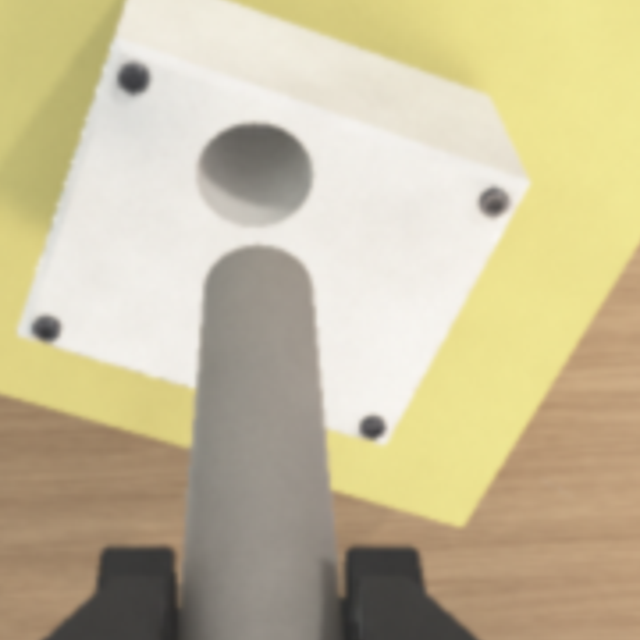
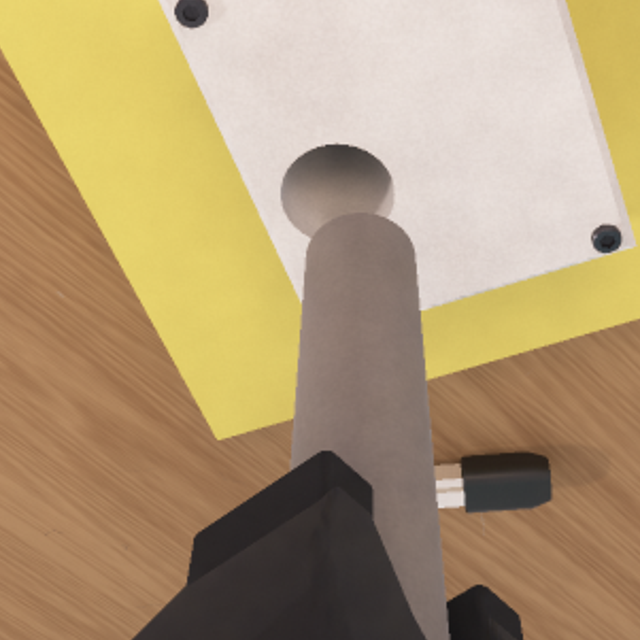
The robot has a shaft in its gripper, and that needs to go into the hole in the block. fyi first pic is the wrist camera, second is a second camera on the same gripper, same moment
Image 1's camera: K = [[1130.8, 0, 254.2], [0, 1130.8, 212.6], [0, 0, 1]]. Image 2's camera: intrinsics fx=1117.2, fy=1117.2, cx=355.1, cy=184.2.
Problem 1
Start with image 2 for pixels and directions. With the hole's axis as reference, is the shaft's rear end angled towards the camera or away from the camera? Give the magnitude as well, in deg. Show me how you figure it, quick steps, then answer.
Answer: Tip at (360, 260)
30 mm back along its center line: (361, 369)
If it were straight, that would be at (361, 369)
The difference has a component of 0.0 px towards the camera
At about 5.41 px/mm, that's 0.0 / 5.41 = 0.0 mm
Its rear end leans asin(0.0 / 30) = 0° that way
So: 0°

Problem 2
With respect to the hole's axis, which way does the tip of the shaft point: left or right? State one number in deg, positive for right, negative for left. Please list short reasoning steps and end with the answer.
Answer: Tip at (360, 260)
30 mm back along its center line: (361, 369)
If it were straight, that would be at (361, 369)
The difference has a component of 0.0 px left
At about 6.76 px/mm, that's 0.0 / 6.76 = 0.0 mm
Its rear end leans asin(0.0 / 30) = 0° that way
So: 0

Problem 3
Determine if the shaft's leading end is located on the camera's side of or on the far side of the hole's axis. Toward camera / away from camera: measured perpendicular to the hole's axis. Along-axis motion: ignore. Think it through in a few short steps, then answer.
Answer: Image 2: tip at (360, 260), hole at (337, 195)
Image 1: tip at (258, 292), hole at (254, 176)
Let g be the gap along the axis, d the offset away from image 2's camera, and s the offset to the right in image 2
s ≈ 4.4 mm
In image 2 it looks 11.1 mm out along the axis: 0.49 g + 0.87 d - 0.02 s = 11.1
In image 1 it looks 19.7 mm out along the axis: 0.45 g - 0.59 d + 0.67 s = 19.7
Solving: g = 31.1 mm, d = -4.7 mm
So: camera's side
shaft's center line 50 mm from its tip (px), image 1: (259, 498)
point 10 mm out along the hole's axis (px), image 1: (254, 200)
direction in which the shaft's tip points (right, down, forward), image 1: [0.00, -0.48, 0.88]
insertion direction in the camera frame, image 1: [0.00, -0.48, 0.88]
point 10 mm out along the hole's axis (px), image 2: (336, 220)
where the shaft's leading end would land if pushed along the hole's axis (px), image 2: (360, 174)
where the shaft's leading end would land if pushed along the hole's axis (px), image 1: (257, 205)
